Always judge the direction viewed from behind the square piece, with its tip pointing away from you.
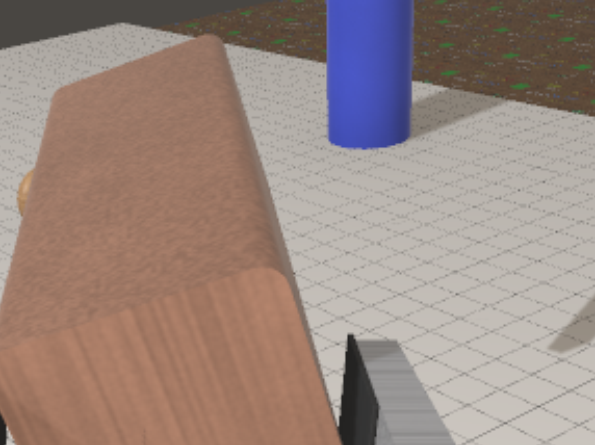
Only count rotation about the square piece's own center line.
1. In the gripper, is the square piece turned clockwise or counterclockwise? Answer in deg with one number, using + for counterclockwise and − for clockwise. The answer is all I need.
+20
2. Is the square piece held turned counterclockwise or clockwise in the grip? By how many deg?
counterclockwise, 20 degrees
